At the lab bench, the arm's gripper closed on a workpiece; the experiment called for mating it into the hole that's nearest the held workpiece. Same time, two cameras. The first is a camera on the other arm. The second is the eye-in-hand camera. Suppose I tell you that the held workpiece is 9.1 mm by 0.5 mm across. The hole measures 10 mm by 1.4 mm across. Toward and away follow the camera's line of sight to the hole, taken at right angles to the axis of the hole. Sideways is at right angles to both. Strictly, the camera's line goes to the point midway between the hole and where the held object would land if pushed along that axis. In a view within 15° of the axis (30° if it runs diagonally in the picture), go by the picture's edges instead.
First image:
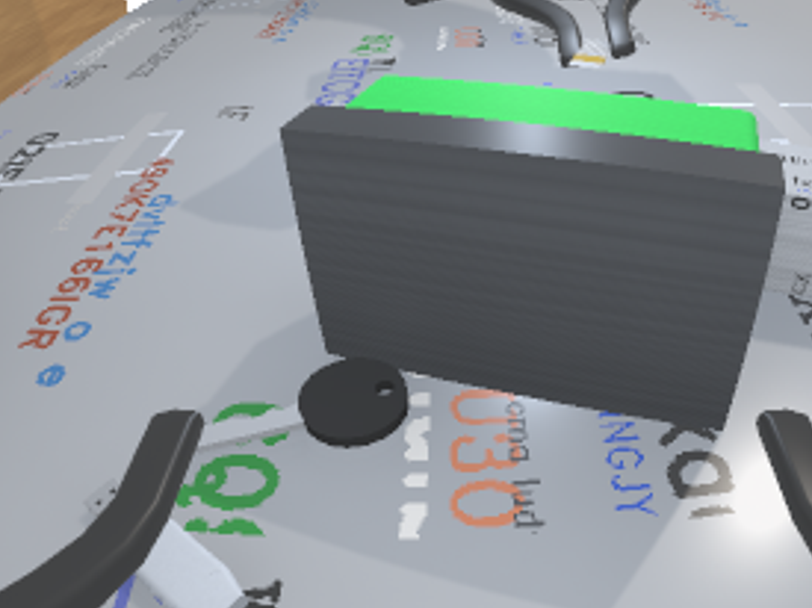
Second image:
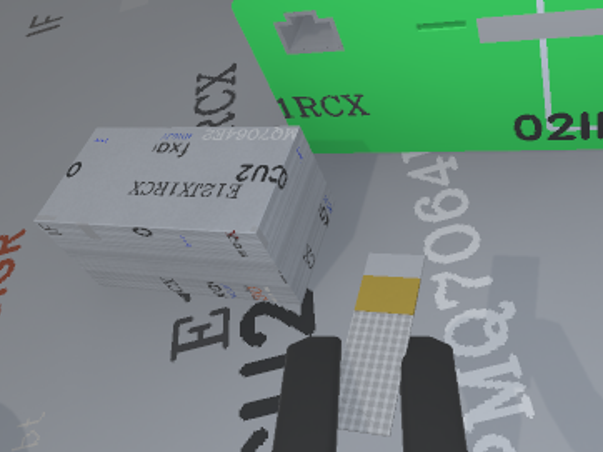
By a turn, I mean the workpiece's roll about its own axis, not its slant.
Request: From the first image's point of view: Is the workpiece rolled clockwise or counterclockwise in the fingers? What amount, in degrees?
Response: 16° clockwise
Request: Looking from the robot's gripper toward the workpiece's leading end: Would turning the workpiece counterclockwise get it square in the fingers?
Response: No
